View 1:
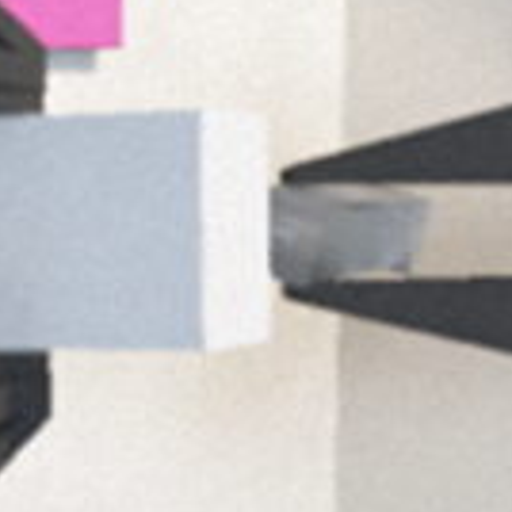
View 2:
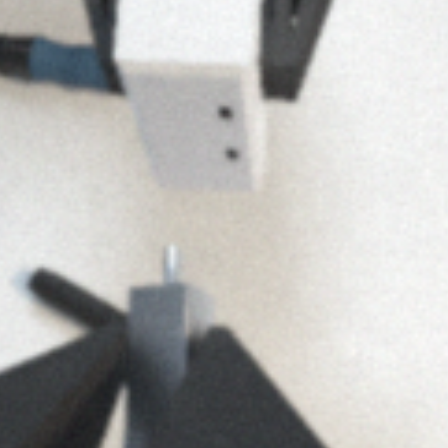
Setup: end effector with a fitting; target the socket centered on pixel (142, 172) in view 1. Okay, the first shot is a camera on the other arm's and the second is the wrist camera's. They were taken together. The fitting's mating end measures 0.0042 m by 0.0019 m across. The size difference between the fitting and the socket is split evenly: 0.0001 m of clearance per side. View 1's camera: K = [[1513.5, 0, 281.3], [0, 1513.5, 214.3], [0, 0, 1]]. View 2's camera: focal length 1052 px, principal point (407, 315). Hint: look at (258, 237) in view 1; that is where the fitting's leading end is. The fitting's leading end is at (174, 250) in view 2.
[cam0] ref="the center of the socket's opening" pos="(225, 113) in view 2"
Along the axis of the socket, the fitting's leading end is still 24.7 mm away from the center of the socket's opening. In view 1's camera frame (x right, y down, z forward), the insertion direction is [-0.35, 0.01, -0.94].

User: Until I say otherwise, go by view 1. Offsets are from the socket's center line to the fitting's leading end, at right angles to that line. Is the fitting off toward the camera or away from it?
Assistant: toward
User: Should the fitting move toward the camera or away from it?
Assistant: away
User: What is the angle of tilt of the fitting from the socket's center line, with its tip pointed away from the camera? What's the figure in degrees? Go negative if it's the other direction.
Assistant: -2
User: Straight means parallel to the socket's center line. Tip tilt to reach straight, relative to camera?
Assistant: 2° away from the camera.
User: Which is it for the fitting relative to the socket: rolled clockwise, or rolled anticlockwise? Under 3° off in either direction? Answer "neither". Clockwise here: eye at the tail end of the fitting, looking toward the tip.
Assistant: Anticlockwise
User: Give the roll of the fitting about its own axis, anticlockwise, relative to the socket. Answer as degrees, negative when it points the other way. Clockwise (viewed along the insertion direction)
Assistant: +18
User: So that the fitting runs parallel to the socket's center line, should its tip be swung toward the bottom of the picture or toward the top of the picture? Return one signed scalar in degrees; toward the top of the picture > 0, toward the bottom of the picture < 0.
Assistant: +1
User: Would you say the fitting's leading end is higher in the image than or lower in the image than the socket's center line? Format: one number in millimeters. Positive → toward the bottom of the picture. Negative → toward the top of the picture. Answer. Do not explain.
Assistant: +6.5
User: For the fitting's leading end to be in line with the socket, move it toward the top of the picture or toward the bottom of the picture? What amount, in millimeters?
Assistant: 6.5 mm up
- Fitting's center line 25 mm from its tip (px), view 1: (323, 230)
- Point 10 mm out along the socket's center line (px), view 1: (186, 174)
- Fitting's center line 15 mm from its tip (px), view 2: (170, 345)
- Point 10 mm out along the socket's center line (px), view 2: (223, 169)
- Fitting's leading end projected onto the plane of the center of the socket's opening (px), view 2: (182, 106)
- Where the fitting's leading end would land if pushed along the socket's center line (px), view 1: (162, 242)
